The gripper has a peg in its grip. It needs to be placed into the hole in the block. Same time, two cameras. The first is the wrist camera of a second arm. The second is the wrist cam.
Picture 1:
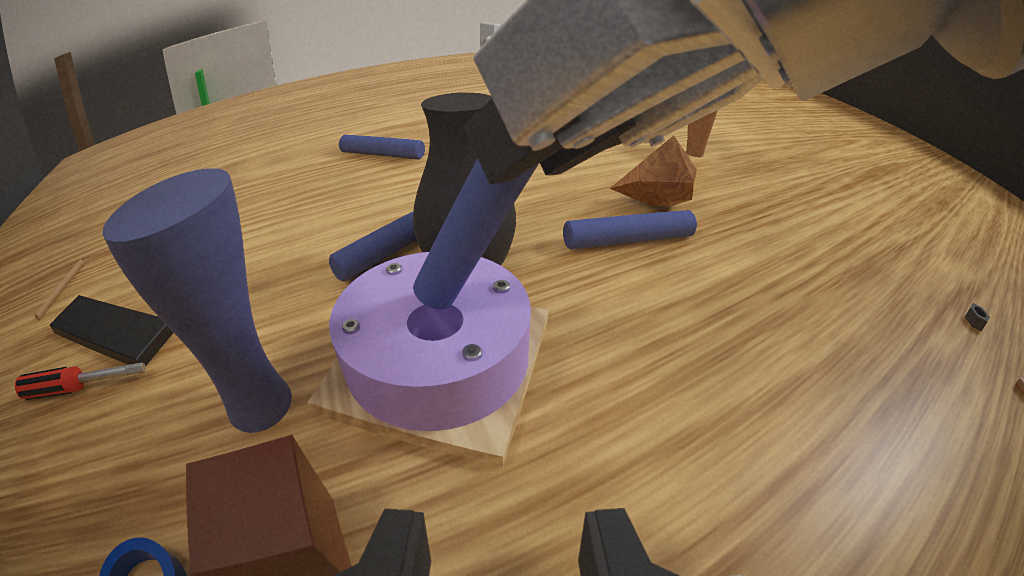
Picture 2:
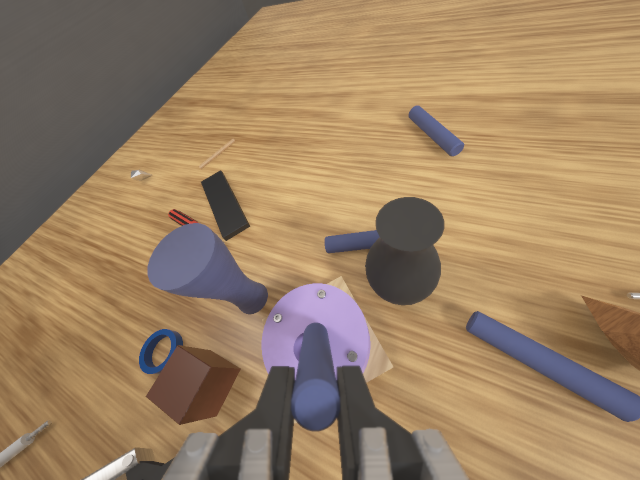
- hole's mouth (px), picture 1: (434, 320)
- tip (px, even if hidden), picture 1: (432, 294)
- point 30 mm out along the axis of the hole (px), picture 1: (425, 244)
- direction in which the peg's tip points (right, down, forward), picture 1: [-0.46, 0.64, 0.61]
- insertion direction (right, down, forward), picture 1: [-0.01, 0.79, 0.61]
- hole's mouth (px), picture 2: (308, 347)
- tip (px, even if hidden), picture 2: (315, 334)
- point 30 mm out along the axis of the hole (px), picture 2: (292, 341)
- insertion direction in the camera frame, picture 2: [0.23, 0.49, 0.84]
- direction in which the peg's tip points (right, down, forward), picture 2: [-0.02, 0.11, 0.99]
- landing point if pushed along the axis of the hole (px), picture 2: (317, 335)
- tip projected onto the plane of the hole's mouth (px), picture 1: (433, 303)
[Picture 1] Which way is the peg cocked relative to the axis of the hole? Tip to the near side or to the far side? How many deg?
far side, 11.7 degrees
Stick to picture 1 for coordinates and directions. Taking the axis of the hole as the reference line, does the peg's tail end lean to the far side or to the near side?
near side
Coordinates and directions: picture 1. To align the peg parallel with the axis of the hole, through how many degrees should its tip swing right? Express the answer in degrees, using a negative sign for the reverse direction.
25.1
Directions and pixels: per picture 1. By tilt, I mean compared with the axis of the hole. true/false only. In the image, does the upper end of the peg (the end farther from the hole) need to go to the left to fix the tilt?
true
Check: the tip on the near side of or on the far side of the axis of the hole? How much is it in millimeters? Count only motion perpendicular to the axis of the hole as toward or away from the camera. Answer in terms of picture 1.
far side, 9.2 mm
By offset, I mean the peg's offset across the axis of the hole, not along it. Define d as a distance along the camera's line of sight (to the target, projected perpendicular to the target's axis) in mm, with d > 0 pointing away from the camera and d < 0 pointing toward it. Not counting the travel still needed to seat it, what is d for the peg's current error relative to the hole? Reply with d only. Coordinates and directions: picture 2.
-2.3
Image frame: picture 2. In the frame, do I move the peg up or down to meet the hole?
down
